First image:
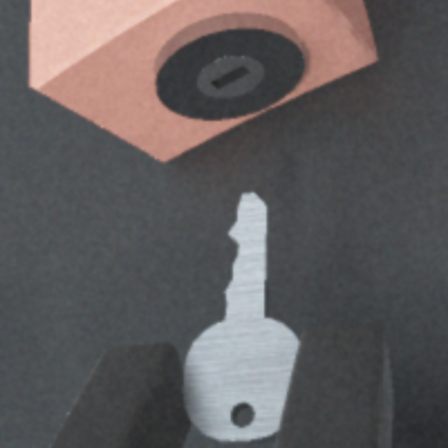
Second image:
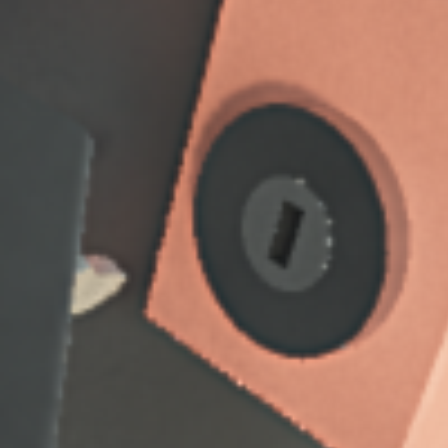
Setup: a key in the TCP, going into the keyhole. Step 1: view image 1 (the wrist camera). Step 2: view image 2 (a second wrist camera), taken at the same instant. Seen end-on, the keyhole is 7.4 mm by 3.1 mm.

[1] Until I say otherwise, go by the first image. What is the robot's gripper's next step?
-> Swing the key's rear end 11 degrees to the right, pivoting on its tip. Twist it 17 degrees anticlockwise, as seen from its rear end. Then guide it straight in.
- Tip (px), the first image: [250, 196]
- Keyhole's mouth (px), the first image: [230, 77]
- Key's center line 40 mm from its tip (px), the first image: [245, 424]
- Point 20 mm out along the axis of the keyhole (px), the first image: [245, 165]
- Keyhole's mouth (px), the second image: [285, 234]
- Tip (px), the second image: [112, 275]
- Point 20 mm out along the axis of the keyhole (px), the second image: [158, 263]
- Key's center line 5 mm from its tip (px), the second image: [80, 279]
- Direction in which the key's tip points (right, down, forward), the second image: [0.49, -0.20, 0.85]
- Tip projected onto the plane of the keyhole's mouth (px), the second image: [287, 235]
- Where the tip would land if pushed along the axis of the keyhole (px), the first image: [229, 76]
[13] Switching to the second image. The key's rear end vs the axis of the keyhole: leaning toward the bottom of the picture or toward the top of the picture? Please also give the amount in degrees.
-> Up, 4 degrees
